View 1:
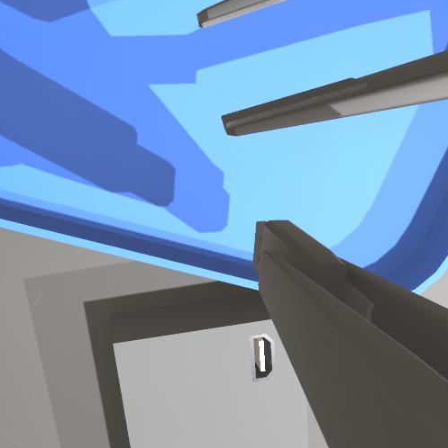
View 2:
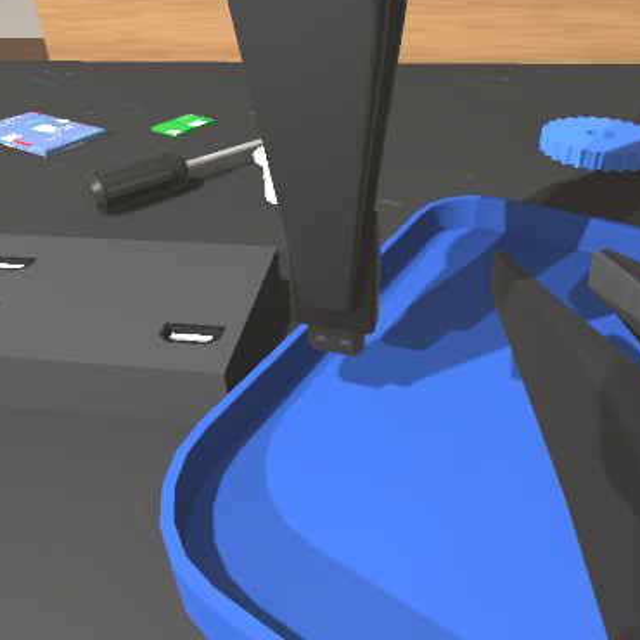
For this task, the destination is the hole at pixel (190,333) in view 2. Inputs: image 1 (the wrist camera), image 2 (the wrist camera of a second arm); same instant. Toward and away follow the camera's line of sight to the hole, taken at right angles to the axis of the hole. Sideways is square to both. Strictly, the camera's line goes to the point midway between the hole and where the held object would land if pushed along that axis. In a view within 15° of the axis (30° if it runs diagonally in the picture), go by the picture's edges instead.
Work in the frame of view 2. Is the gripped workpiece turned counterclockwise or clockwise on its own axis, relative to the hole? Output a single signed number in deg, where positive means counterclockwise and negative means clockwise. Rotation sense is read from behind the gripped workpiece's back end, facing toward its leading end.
-8
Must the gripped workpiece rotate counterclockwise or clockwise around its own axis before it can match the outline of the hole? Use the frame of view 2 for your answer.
counterclockwise
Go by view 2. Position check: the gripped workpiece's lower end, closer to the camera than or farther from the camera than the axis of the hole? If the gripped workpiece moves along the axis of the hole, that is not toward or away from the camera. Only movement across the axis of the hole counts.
closer
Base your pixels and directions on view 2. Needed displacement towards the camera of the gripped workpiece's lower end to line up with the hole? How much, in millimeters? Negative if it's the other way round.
-13.5
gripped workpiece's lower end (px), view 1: (261, 243)
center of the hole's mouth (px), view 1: (263, 357)
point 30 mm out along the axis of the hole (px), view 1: (302, 422)
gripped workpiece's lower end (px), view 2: (335, 347)
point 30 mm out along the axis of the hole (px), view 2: (171, 234)
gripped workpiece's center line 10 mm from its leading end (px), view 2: (335, 316)
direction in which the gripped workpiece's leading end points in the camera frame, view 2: [0.02, 0.86, 0.51]
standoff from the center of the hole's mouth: 0.3 mm
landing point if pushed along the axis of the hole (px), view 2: (335, 348)
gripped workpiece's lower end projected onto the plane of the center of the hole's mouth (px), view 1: (261, 243)
